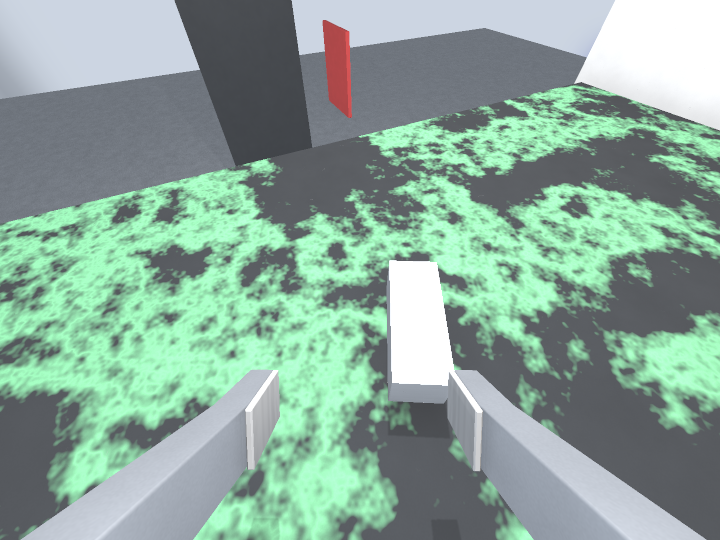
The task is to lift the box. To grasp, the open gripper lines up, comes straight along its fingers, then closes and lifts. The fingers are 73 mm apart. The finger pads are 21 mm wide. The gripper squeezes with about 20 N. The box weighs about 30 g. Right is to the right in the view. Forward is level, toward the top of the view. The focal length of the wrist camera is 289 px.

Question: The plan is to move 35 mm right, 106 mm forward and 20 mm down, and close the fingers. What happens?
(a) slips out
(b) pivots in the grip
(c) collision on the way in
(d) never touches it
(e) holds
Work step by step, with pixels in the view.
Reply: Open fingertips: [360, 248] and [461, 248]
Their height above the table: 53 mm
Way in: clear.
Between the pads: nothing. They close 14 mm short of it.
Answer: d
